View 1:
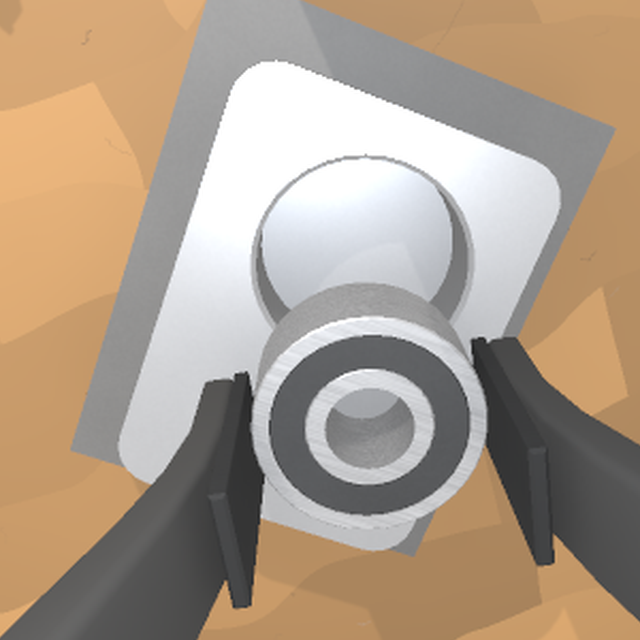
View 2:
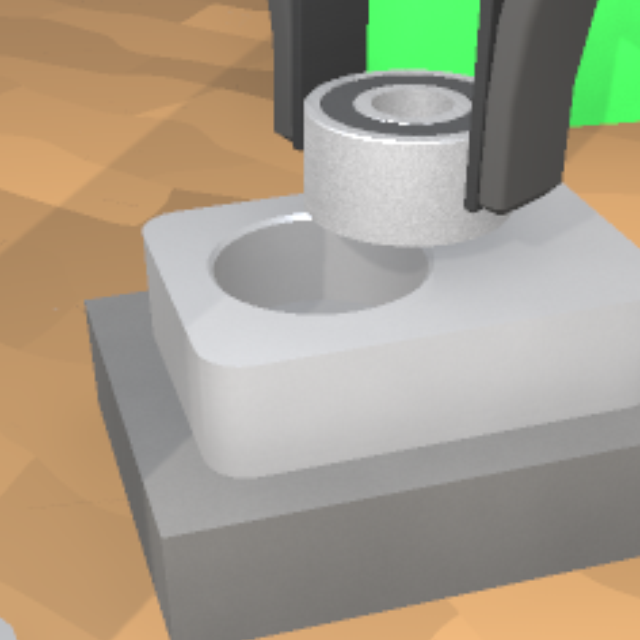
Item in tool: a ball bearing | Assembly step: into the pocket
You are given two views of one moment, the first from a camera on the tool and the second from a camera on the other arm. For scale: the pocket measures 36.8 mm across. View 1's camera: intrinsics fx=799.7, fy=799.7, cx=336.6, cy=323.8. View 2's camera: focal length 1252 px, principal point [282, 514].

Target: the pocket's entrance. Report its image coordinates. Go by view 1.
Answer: [362, 268]

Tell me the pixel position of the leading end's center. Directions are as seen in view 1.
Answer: [363, 382]

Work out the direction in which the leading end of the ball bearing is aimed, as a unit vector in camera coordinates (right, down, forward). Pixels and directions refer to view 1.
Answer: [-0.03, -0.34, 0.94]

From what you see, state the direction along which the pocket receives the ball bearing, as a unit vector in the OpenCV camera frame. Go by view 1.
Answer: [-0.03, -0.32, 0.95]

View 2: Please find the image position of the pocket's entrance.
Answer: [320, 259]

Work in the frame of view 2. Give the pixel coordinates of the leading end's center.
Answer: [407, 202]

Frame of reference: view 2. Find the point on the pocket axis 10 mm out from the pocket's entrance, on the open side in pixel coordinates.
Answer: [319, 204]

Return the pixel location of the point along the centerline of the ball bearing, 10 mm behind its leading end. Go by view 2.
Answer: [410, 146]

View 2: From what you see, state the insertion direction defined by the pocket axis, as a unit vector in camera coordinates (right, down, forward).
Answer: [0.03, 0.79, 0.61]

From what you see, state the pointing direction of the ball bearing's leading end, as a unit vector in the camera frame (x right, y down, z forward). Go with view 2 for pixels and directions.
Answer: [0.01, 0.80, 0.60]

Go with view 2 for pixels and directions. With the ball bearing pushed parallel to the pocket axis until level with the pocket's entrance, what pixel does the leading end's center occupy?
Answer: [406, 228]

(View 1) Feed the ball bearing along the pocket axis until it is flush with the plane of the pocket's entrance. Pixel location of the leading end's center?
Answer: [361, 372]

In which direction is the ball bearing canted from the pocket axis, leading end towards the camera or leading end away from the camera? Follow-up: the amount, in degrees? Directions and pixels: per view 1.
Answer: 1 degree towards

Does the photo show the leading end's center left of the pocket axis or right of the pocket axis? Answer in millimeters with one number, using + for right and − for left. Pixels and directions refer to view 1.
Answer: -4

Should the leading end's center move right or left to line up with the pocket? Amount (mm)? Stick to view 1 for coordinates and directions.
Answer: 4 mm right

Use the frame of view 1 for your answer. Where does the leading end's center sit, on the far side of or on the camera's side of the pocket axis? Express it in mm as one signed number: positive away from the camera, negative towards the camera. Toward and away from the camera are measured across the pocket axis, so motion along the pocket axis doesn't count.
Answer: +19

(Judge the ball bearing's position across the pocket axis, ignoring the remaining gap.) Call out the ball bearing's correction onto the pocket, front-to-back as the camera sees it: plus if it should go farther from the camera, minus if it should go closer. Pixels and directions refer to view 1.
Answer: -19 mm

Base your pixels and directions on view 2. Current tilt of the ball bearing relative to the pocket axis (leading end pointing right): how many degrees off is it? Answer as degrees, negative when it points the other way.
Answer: -1
